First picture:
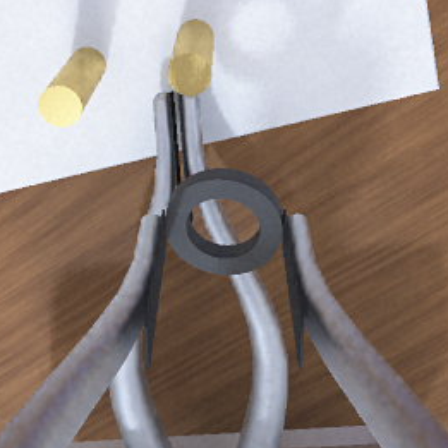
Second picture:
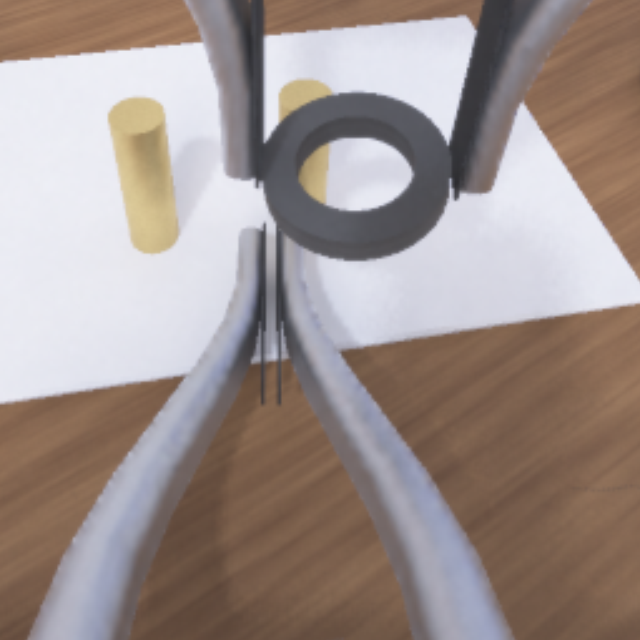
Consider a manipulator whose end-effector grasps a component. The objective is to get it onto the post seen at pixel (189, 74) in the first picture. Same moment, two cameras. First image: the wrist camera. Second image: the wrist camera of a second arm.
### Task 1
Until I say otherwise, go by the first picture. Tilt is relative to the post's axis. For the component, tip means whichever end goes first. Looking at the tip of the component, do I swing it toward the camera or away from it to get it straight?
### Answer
Away
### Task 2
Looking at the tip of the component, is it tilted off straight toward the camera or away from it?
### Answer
Toward
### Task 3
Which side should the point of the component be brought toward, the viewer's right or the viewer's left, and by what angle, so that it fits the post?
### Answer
The viewer's left, 5.5°
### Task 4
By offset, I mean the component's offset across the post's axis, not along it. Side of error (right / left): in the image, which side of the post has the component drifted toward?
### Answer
Right
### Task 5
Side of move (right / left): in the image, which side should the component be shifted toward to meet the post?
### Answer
Left
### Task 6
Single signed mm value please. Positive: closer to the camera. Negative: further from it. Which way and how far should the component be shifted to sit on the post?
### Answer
32.1
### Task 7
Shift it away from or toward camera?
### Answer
Toward
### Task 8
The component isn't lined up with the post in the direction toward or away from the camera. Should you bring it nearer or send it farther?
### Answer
Nearer
